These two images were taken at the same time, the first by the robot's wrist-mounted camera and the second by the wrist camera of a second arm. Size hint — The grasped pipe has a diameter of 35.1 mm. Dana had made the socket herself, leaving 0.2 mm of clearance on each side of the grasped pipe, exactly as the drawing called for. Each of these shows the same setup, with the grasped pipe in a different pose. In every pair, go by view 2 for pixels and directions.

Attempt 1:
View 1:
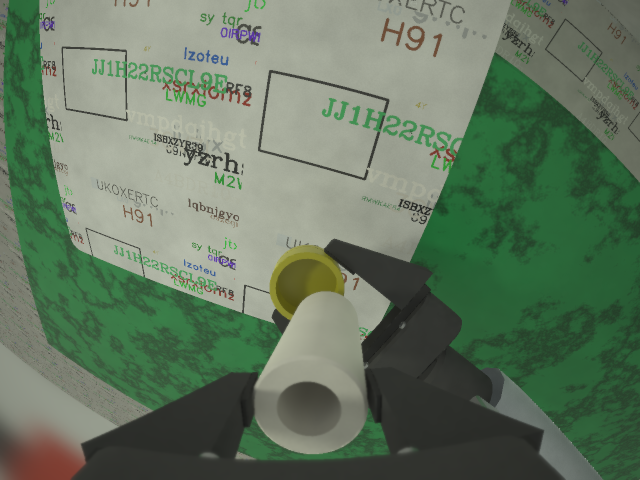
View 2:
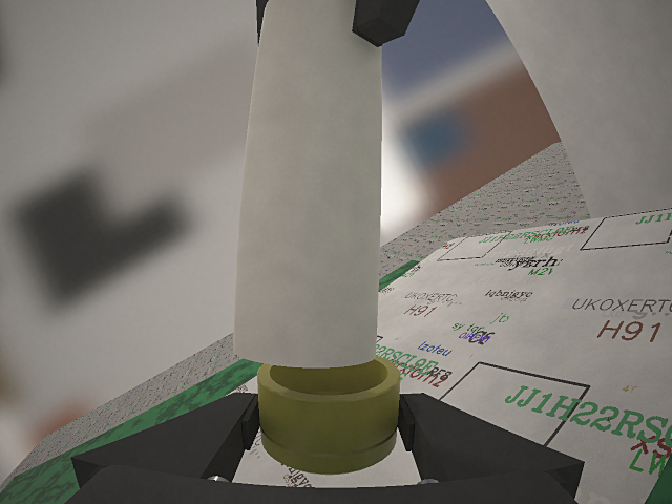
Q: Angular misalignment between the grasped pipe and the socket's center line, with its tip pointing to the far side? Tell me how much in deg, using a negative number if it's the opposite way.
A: -8

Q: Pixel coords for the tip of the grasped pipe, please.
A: (304, 352)

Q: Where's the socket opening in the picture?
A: (328, 370)

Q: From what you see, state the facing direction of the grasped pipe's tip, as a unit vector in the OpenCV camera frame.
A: [-0.04, 1.00, -0.08]

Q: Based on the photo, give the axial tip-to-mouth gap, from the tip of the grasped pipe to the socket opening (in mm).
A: 12 mm

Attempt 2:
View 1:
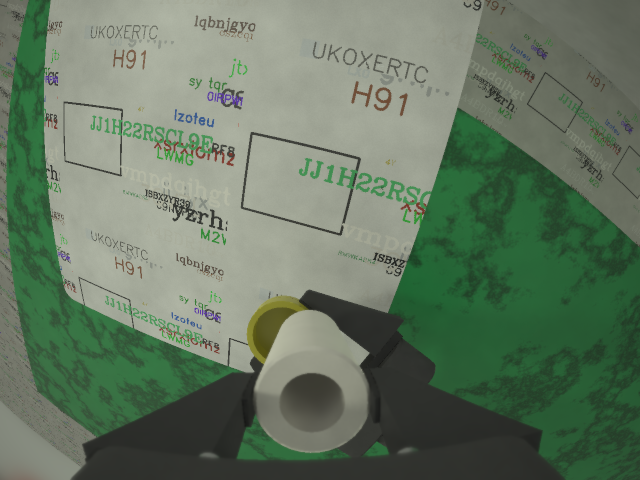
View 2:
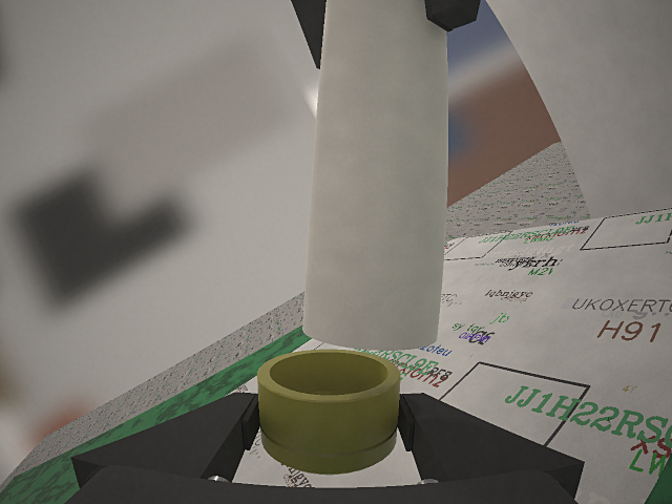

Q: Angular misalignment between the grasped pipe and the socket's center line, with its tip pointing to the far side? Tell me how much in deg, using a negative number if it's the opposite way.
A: -3

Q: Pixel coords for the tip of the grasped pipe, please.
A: (369, 332)

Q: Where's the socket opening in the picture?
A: (328, 370)

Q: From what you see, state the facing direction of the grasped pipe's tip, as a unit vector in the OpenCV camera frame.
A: [-0.06, 1.00, 0.02]

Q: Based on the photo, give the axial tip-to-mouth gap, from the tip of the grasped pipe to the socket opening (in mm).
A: 15 mm

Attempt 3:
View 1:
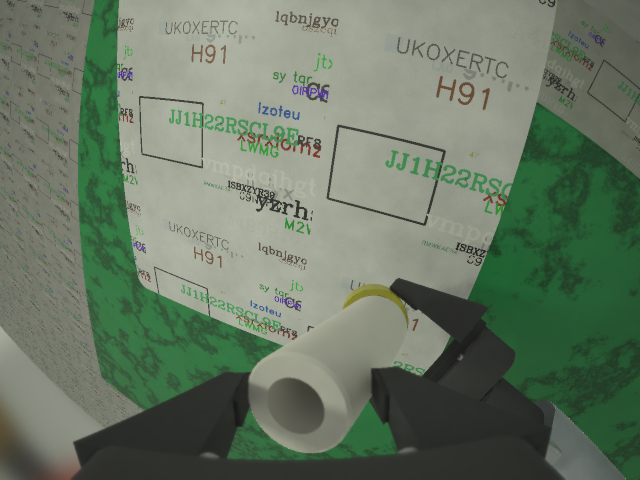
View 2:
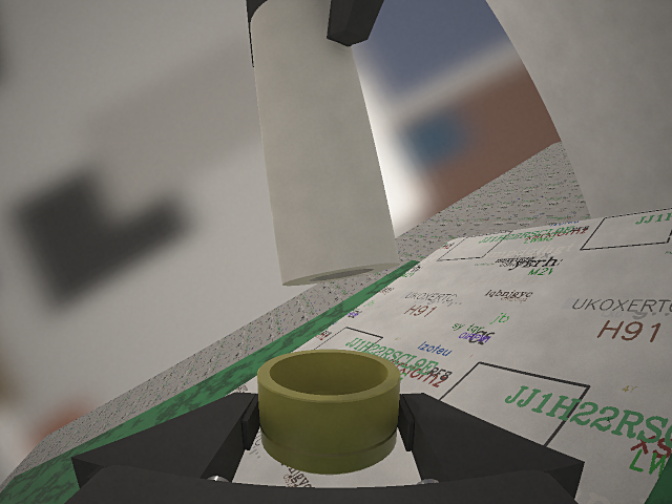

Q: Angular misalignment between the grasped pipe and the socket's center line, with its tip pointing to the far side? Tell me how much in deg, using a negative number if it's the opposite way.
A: -12

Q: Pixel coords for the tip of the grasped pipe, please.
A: (341, 275)

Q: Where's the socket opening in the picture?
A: (328, 370)

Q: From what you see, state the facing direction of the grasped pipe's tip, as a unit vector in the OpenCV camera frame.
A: [0.17, 0.97, -0.15]

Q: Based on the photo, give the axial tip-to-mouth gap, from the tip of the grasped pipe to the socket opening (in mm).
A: 29 mm

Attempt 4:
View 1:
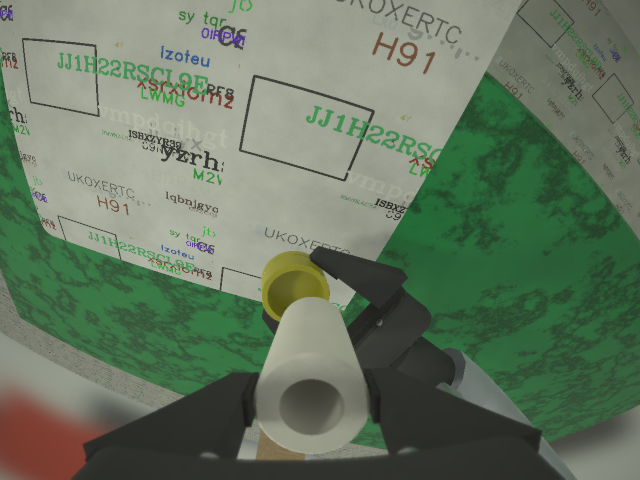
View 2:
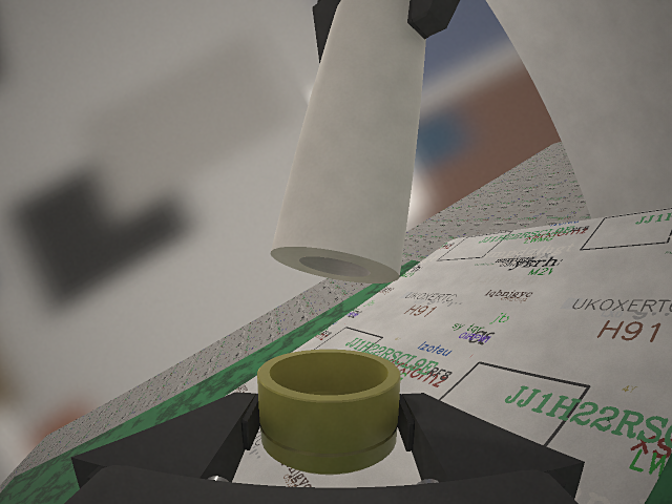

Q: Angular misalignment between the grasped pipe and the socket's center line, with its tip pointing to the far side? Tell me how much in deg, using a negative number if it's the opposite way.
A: -18

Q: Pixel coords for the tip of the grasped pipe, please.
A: (334, 267)

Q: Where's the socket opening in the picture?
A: (328, 370)

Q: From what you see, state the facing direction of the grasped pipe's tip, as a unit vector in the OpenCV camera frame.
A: [-0.18, 0.95, -0.25]

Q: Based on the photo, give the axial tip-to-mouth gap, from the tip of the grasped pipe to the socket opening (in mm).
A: 32 mm

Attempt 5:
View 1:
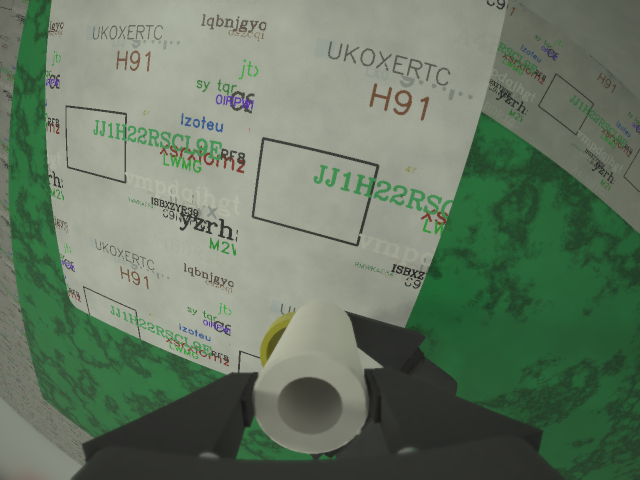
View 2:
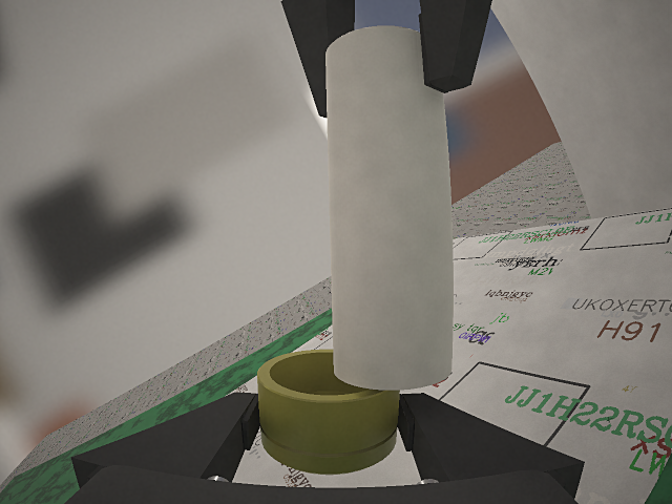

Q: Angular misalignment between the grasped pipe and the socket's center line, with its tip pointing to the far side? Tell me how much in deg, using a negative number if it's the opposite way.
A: -2

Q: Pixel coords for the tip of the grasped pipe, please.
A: (392, 368)

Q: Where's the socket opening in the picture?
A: (328, 370)

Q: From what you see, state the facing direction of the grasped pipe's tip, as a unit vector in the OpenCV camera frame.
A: [0.03, 1.00, 0.02]

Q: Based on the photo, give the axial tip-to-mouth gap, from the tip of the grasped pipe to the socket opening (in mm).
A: 1 mm
